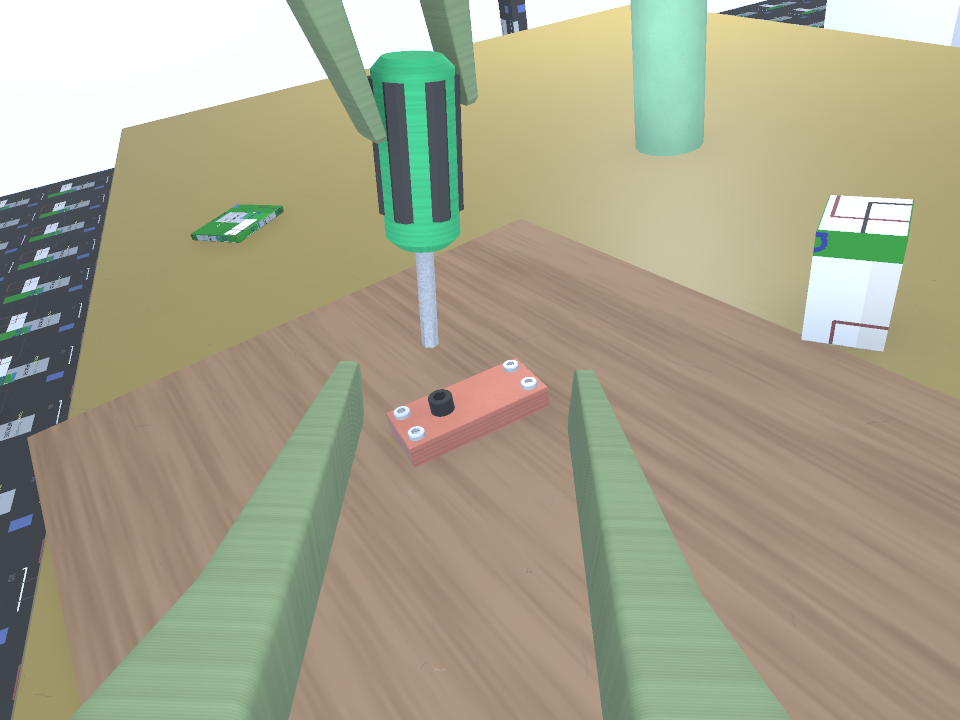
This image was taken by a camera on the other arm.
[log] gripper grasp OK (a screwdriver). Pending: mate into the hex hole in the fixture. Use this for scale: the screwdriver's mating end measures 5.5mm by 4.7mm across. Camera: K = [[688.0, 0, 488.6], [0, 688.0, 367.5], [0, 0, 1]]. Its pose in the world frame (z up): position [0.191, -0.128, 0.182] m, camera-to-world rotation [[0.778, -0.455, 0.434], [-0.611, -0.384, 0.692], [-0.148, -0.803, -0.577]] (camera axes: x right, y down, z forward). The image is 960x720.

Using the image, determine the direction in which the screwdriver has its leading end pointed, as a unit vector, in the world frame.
[-0.15, 0.04, -0.99]
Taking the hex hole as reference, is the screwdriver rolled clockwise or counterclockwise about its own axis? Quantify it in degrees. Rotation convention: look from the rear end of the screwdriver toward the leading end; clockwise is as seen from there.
Can't tell exactly from this view: somewhere between 6.0° clockwise and 23.0° counterclockwise. I'd look again from closer, or from another side.
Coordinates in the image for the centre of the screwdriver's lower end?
[430, 344]
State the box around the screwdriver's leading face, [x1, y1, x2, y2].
[422, 341, 438, 348]
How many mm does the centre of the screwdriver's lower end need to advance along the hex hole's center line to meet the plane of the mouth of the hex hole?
44.3 mm
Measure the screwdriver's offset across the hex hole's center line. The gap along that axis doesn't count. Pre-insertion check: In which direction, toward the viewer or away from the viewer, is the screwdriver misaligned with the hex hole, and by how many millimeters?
Toward the viewer, 30.9 mm
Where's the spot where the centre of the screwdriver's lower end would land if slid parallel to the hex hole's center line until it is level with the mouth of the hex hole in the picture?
[454, 444]
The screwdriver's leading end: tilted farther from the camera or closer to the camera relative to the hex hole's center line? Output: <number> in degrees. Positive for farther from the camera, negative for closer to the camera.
-1.8
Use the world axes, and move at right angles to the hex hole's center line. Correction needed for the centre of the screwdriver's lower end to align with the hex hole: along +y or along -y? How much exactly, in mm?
+y, 28.1 mm
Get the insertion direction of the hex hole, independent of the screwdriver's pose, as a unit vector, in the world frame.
[0.00, 0.00, -1.00]
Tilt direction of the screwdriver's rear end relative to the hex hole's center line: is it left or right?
Right
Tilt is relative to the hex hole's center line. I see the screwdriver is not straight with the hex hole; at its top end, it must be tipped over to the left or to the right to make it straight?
It must be tipped to the left.
